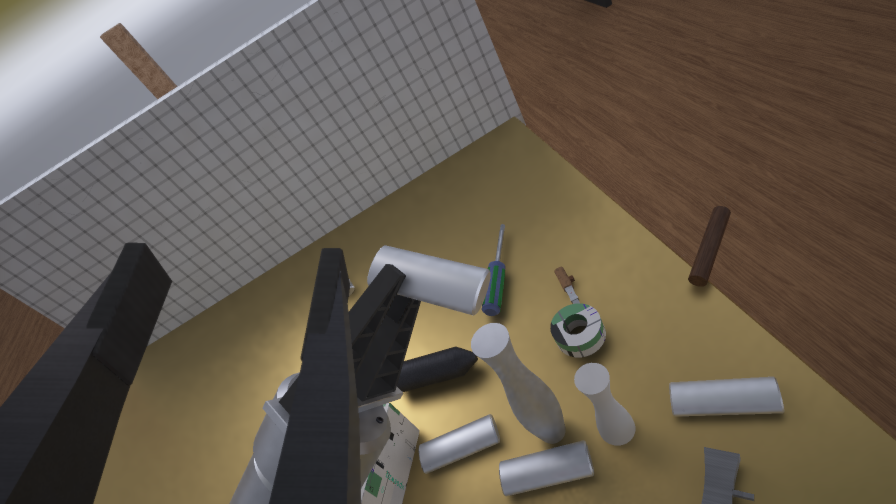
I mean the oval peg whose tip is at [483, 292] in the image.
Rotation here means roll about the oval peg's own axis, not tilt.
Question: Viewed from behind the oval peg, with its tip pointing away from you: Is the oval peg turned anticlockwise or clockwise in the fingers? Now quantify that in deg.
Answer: 23 degrees anticlockwise
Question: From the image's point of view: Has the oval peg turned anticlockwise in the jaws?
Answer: no
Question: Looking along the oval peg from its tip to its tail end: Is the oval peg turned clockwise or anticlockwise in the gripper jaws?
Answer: clockwise
